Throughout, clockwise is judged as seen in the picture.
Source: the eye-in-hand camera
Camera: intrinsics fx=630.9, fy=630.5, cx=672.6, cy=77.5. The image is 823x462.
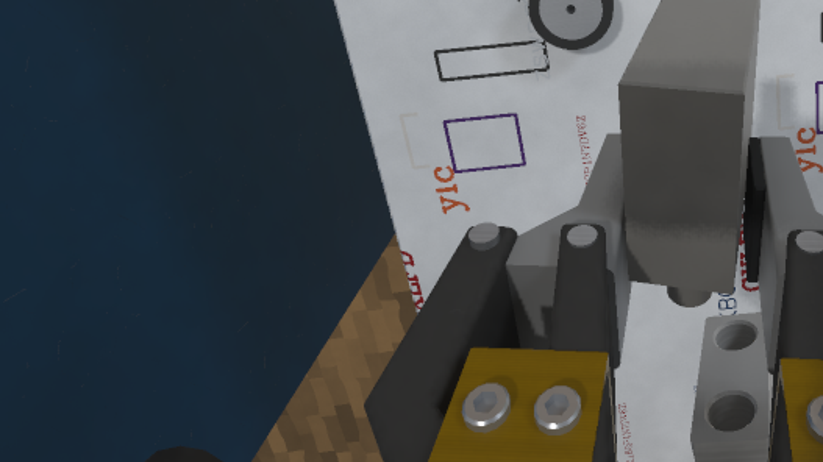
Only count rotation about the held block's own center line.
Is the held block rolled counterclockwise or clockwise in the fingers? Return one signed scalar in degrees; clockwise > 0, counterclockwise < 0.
+7
